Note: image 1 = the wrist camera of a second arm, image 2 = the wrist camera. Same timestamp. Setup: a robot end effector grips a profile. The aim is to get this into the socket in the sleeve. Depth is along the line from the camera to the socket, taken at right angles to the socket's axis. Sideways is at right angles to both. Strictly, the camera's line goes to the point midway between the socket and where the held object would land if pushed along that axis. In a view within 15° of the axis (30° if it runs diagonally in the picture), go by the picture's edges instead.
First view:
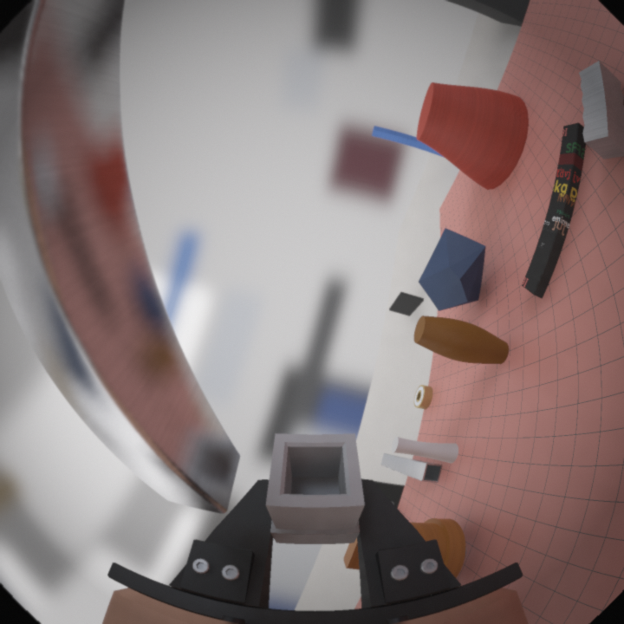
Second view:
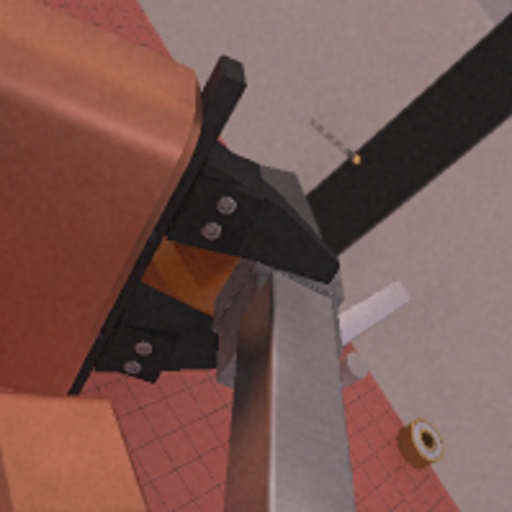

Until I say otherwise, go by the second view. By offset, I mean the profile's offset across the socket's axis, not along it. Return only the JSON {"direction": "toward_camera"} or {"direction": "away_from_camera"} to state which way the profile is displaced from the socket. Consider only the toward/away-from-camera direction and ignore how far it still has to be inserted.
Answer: {"direction": "toward_camera"}
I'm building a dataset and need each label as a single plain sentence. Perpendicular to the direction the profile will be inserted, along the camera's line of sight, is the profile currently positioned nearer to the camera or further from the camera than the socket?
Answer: It is positioned nearer to the camera.
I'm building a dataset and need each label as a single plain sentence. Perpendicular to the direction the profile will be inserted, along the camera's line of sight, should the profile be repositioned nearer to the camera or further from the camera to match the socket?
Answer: It should be repositioned further from the camera.
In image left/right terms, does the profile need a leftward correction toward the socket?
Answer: Yes
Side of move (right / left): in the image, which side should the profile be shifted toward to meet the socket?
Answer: Left
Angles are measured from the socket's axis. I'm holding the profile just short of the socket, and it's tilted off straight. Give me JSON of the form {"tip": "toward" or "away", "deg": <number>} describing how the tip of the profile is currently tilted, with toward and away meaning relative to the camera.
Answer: {"tip": "away", "deg": 7.2}
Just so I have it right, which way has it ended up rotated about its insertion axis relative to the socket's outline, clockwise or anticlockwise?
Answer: Clockwise
